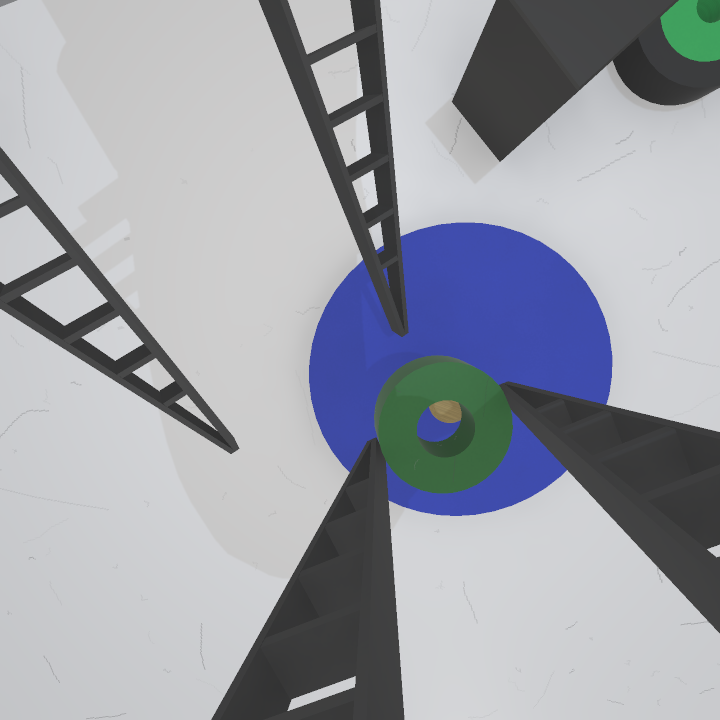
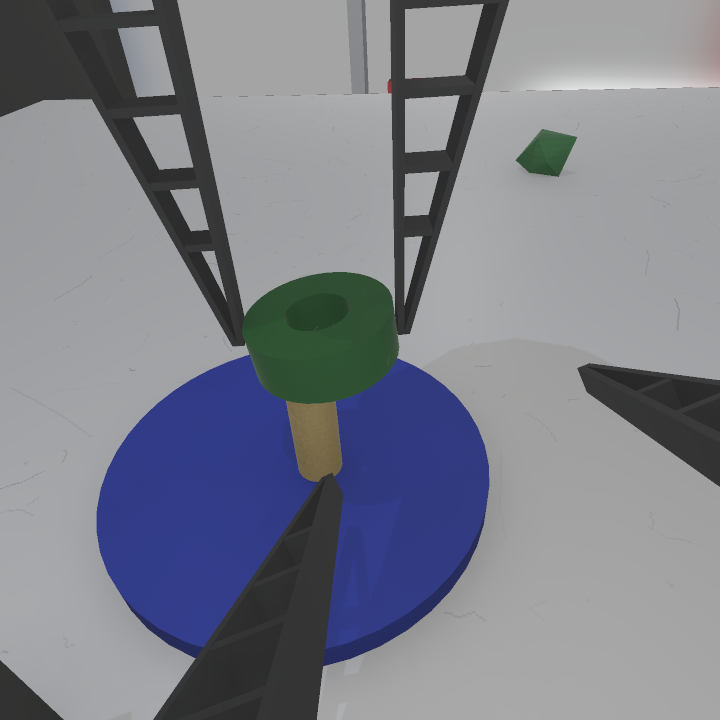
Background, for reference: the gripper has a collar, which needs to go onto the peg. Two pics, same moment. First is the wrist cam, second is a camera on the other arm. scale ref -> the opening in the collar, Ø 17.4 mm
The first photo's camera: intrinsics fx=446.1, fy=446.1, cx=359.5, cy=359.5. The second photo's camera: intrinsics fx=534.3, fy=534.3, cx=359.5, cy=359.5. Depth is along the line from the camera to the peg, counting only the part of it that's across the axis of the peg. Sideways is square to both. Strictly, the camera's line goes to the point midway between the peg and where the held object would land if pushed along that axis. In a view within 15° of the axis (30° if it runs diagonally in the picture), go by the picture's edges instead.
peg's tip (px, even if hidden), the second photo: (306, 369)
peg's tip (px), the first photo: (451, 403)
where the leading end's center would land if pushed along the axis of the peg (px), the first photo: (433, 411)
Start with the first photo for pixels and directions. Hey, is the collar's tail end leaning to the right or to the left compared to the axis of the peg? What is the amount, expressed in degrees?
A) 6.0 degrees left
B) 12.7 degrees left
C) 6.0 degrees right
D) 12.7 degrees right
C
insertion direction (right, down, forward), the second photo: [0.05, 0.79, 0.62]
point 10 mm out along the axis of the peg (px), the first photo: (456, 413)
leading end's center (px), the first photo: (435, 416)
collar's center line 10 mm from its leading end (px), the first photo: (442, 424)
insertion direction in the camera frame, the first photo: [0.04, -0.19, 0.98]
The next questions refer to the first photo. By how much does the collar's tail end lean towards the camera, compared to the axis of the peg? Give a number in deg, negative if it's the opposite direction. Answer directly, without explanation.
0.0
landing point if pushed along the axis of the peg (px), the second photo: (328, 367)
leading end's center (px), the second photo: (327, 354)
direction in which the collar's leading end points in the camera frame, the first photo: [-0.06, -0.15, 0.99]
